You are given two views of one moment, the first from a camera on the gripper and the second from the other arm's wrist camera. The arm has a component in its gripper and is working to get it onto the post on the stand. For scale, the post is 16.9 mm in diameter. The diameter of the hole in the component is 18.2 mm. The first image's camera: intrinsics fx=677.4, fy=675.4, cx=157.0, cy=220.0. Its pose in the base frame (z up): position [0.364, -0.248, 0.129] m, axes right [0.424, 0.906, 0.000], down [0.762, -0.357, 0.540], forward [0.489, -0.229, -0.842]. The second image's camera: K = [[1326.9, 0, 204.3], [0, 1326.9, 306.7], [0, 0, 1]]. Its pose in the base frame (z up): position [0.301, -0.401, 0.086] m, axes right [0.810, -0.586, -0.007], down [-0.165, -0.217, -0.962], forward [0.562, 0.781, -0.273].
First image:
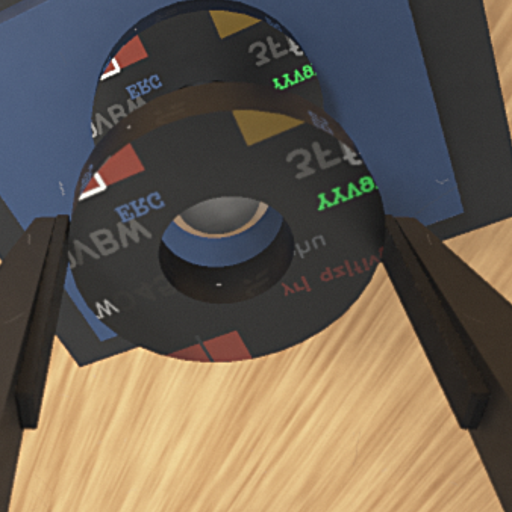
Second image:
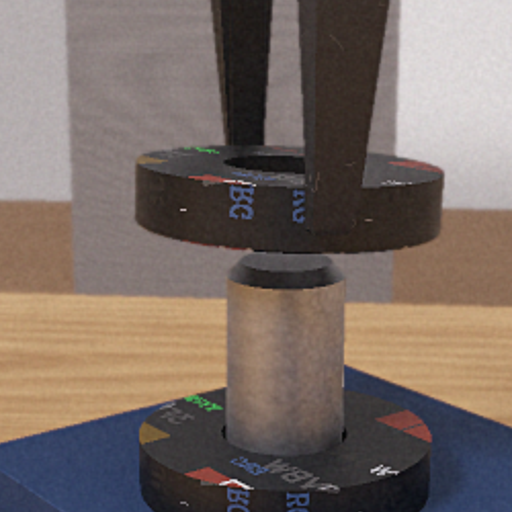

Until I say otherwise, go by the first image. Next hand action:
Tilt the component's back end 3° toward the camera, pivoting on its leading end. Then slide it straight on.

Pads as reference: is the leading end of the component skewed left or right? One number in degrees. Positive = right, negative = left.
-2
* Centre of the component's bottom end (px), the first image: (220, 217)
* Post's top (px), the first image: (217, 199)
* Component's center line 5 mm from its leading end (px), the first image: (223, 238)
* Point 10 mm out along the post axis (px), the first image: (223, 236)
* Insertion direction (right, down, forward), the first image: [0.00, -0.54, 0.84]
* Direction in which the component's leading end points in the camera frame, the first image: [-0.03, -0.58, 0.82]
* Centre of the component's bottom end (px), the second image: (286, 224)
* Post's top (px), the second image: (285, 260)
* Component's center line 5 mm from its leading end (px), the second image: (288, 188)
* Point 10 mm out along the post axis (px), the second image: (286, 189)
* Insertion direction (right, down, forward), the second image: [0.01, 0.96, 0.27]
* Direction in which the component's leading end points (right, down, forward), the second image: [-0.03, 0.97, 0.24]
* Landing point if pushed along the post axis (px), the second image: (286, 260)
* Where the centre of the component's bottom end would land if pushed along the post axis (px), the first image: (217, 199)
